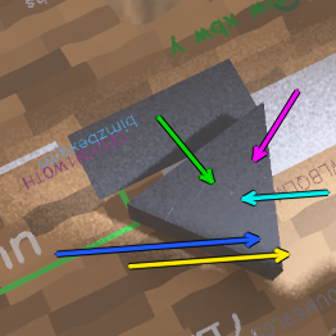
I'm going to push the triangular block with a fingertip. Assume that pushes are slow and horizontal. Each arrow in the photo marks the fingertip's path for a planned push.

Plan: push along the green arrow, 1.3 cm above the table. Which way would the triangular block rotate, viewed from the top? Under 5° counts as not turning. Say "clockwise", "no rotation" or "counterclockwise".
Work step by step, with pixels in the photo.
The push goes from (158, 117) to (211, 181).
In the photo, it goes mostly down.
The center of mass is at (221, 199).
The push's line passes through the center of mass.
Pushing down, through the center of mass, slides it with almost no turn.
Answer: no rotation
